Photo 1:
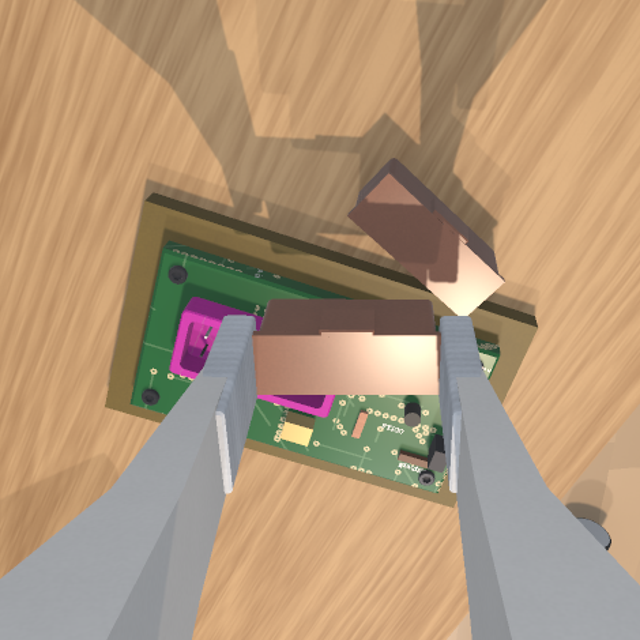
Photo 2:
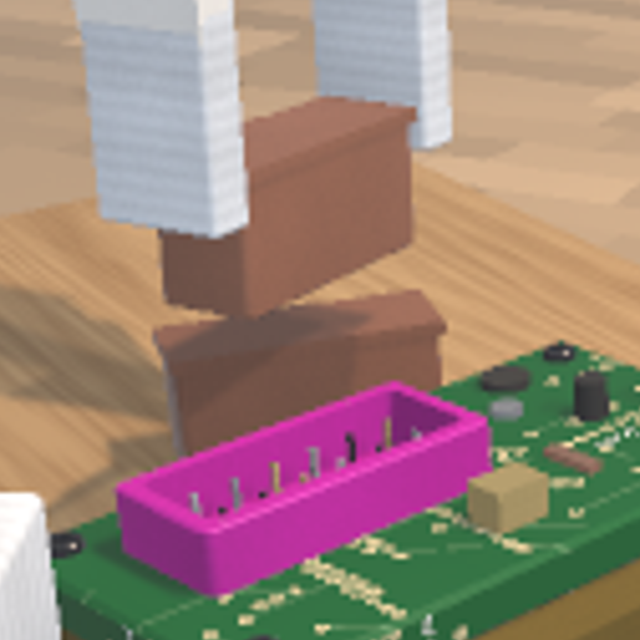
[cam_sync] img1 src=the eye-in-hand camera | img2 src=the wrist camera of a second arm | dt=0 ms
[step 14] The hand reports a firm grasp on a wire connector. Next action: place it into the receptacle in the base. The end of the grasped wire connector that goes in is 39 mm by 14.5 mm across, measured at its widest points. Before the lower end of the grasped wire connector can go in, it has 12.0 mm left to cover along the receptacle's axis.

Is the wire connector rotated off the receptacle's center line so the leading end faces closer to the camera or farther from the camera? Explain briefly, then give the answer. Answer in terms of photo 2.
Leading end at [294, 272]
10 mm back along its center line: [289, 200]
If it were straight, that would be at [287, 201]
The difference has a component of 0.8 px farther from the camera
At about 2.31 px/mm, that's 0.8 / 2.31 = 0.3 mm
Its tail end leans asin(0.3 / 10) = 2° that way, so its leading end points closer to the camera
So: Closer
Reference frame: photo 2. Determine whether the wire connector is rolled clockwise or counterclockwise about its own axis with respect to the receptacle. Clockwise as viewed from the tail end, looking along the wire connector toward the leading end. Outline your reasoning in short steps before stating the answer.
Across its leading end, its midline runs from [250, 265] to [339, 280]
Matched to the receptacle, that would run from [262, 261] to [327, 284]
So it's rolled about 18° counterclockwise
So: Counterclockwise
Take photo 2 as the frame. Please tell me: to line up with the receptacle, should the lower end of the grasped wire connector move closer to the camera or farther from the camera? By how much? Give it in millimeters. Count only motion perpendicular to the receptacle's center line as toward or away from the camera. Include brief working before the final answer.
Photo 2: leading end at [294, 272], receptacle at [306, 450]
Photo 1: leading end at [350, 326], receptacle at [257, 366]
Let g be the gap along the axis, d the offset away from photo 2's camera, and s the offset to the right in photo 2
s ≈ 0.9 mm
In photo 2 it looks 24.0 mm out along the axis: 0.91 g + 0.4 d = 24.0
In photo 1 it looks -16.9 mm out along the axis: 0.53 g - 0.73 d + 0.43 s = -16.9
Solving: g = 12.1 mm, d = 32.5 mm
So: 32.5 mm closer
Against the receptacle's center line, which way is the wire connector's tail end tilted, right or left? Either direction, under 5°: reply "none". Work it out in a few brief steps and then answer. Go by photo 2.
Leading end at [294, 272]
10 mm back along its center line: [289, 200]
If it were straight, that would be at [287, 201]
The difference has a component of 2.9 px right
At about 7.63 px/mm, that's 2.9 / 7.63 = 0.4 mm
Its tail end leans asin(0.4 / 10) = 2° that way, so its leading end points left
So: none
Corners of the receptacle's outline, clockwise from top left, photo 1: [190, 320], [336, 364], [320, 409], [178, 367]
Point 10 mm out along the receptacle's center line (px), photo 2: [298, 376]
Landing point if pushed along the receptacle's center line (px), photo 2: [303, 355]
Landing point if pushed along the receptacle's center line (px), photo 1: [355, 304]
